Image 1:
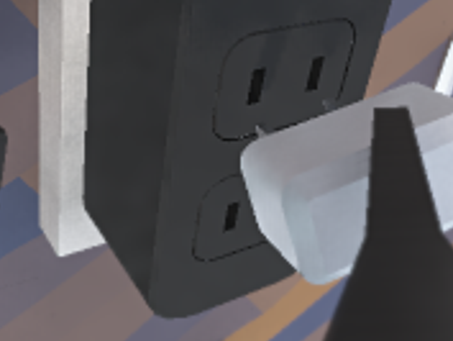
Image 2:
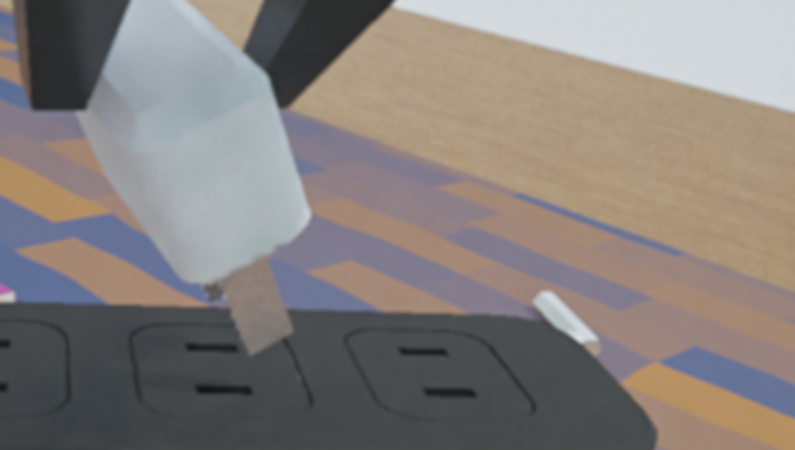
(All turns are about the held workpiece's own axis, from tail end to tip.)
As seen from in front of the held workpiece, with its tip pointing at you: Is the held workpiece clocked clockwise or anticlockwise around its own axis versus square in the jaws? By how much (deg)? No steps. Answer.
Anticlockwise, 2.5 deg

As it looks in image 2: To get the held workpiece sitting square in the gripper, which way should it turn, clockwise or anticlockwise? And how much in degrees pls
Anticlockwise, 2.5 deg
